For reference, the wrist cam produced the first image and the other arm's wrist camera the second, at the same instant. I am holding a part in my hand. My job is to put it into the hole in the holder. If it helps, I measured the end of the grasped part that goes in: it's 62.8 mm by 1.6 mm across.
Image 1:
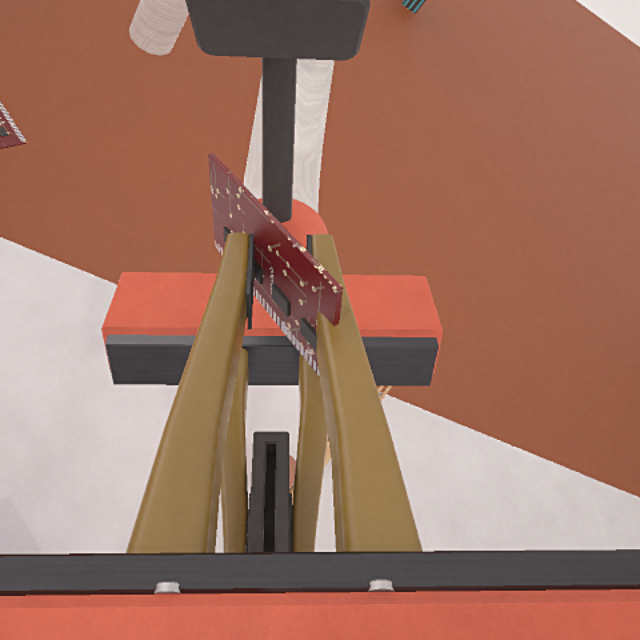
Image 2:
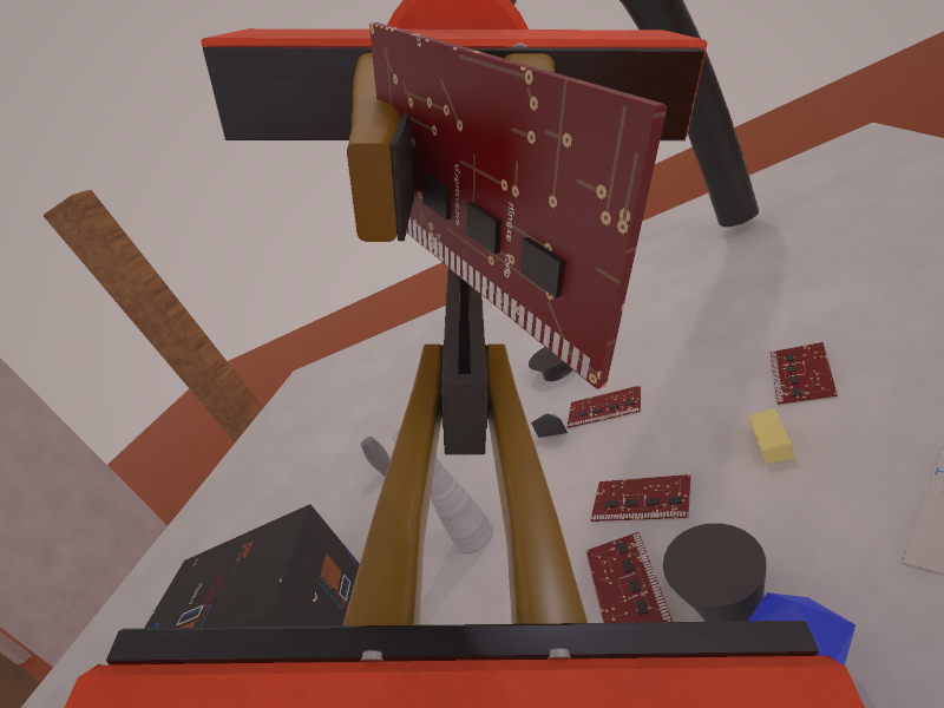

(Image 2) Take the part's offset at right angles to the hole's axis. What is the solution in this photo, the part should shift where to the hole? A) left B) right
A

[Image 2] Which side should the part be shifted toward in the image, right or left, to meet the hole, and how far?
Left, 1.9 mm

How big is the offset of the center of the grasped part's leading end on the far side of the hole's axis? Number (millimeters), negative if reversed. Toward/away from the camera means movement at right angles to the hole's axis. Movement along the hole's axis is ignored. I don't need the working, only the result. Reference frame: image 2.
-54.8

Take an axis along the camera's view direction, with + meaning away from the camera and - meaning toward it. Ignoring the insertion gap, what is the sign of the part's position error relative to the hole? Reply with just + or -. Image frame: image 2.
-

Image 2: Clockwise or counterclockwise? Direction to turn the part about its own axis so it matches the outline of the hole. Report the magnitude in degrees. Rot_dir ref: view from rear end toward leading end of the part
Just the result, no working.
clockwise, 32°

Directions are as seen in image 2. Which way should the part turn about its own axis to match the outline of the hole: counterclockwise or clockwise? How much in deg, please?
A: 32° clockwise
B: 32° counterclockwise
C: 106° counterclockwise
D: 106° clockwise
A

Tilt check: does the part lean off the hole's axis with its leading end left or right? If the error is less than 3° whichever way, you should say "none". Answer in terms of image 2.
none

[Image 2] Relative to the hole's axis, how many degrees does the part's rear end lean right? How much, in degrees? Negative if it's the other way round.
0

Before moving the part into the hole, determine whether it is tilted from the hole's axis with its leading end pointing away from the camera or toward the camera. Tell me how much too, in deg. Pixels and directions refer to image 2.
away, 4°

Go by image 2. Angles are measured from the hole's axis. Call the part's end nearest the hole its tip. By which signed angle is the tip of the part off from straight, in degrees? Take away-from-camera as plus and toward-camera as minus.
+4°

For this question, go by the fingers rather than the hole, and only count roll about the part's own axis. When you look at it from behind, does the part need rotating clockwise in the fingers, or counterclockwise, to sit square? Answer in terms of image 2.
clockwise

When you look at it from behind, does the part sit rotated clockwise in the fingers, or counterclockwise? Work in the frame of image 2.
counterclockwise

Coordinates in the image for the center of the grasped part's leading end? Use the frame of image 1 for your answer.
[267, 308]

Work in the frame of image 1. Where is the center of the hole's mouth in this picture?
[268, 557]

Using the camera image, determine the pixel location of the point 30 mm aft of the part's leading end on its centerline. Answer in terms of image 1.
[267, 227]

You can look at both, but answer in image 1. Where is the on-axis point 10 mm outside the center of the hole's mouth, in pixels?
[268, 543]

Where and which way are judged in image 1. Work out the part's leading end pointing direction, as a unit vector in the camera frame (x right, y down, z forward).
[-0.04, 0.76, 0.65]

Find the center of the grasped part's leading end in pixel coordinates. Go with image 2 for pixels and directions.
[473, 284]

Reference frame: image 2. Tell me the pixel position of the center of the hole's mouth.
[464, 307]

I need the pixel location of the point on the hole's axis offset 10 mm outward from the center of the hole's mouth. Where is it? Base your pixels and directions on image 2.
[464, 276]

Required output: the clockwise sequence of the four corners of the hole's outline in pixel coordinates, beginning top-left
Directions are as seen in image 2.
[459, 260], [468, 260], [470, 372], [458, 372]

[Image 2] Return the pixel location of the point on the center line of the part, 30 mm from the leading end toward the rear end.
[474, 93]

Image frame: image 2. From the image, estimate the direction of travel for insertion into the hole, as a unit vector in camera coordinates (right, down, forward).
[0.00, 0.82, 0.57]

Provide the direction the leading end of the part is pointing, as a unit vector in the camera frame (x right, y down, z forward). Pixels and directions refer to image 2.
[-0.01, 0.78, 0.62]

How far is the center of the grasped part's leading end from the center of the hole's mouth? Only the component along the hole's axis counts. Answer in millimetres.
35.8 mm

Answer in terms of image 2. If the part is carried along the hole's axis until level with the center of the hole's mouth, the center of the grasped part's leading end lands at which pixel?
[472, 437]

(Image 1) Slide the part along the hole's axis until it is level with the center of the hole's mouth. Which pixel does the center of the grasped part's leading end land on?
[267, 378]

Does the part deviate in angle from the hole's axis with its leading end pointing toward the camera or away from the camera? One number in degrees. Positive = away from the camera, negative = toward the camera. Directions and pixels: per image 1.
-4

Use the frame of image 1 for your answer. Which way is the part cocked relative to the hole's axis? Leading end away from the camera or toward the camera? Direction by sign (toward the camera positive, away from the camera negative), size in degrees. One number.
4
